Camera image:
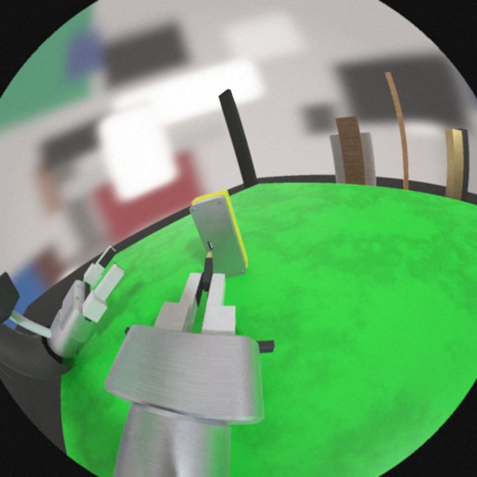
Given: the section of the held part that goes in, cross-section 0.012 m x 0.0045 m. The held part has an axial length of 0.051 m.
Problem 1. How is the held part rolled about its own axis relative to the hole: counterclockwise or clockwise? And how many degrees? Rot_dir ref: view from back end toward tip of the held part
Hard to tell from this view: probably between 39° clockwise and 7° clockwise. A closer look or another angle would help.
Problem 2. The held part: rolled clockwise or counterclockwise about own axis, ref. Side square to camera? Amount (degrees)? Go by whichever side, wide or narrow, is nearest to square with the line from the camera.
Unclear from this view: somewhere between 5° counterclockwise and 36° counterclockwise. A closer look or another angle would help.
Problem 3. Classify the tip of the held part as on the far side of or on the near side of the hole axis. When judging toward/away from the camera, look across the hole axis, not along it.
Near side
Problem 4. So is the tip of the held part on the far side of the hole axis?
No
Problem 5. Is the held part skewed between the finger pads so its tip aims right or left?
Left
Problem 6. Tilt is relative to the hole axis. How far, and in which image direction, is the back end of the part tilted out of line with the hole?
6° to the right
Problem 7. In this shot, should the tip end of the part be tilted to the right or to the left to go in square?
It should be tilted to the right.
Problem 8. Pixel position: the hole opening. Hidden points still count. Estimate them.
(210, 245)
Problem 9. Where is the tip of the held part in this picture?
(209, 256)
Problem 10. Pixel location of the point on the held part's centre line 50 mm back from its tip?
(207, 286)
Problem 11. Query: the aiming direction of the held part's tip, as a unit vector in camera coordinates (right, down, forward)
[-0.08, -0.49, 0.87]
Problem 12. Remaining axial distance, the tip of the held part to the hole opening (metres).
Unclear at this size: probably 0.022 to 0.047 m. A closer look would help.
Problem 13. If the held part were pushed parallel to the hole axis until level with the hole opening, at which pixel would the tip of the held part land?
(213, 243)
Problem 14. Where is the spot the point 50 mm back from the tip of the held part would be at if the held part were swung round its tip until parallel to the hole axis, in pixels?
(201, 284)
